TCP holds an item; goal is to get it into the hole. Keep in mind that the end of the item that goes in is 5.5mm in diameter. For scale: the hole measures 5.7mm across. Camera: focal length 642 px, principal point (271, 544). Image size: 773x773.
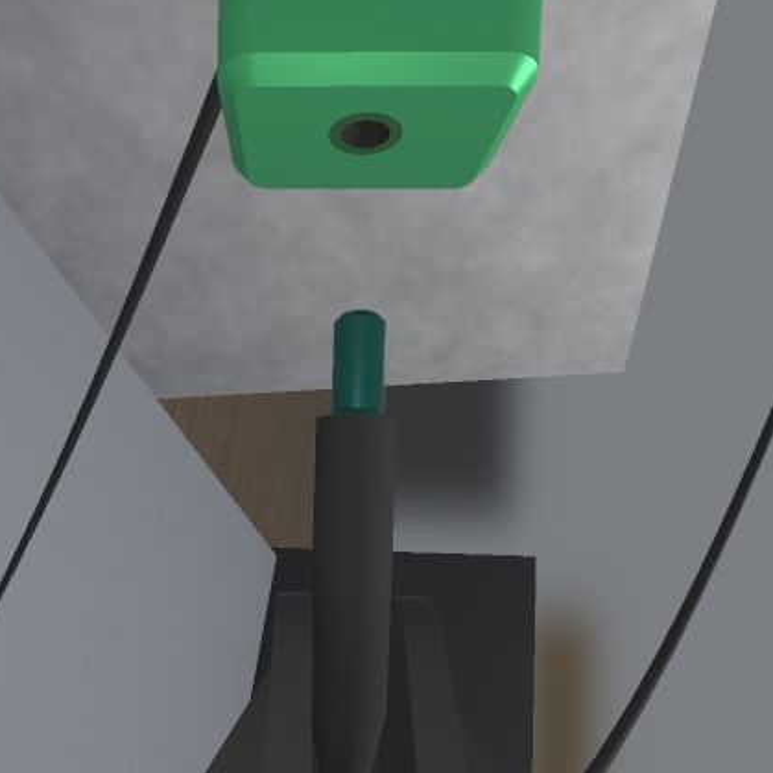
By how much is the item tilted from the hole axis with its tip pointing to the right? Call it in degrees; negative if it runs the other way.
0

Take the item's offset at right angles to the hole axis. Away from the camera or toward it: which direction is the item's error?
Toward the camera.

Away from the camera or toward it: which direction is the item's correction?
Away from the camera.

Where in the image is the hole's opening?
(365, 134)

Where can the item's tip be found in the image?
(359, 315)

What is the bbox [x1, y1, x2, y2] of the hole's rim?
[340, 119, 390, 148]

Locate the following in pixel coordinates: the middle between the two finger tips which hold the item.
(347, 611)

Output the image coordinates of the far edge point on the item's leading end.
(359, 320)

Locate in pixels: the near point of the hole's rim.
(365, 119)

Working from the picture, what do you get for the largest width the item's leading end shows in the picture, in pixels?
36

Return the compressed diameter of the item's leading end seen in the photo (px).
10

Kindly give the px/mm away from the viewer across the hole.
5.0

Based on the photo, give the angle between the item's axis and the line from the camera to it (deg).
74

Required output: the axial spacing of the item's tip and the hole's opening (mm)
22.3

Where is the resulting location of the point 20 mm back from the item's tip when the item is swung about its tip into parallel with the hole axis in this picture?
(353, 502)

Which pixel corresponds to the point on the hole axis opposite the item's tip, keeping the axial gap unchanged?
(358, 332)

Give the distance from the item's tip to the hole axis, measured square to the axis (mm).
6.6
